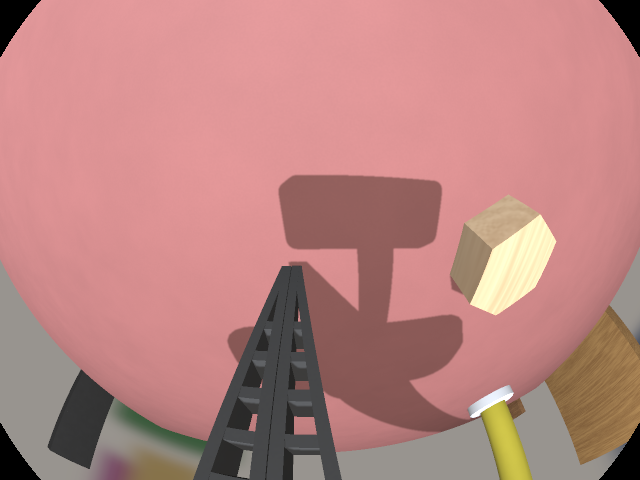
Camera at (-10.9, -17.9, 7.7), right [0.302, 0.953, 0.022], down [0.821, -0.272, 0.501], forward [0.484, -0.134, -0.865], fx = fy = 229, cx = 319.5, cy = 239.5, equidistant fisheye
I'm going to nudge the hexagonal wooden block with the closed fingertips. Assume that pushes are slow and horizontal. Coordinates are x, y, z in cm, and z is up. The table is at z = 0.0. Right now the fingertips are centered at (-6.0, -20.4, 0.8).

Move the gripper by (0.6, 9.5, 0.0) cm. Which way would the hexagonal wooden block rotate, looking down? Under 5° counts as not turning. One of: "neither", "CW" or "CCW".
CW
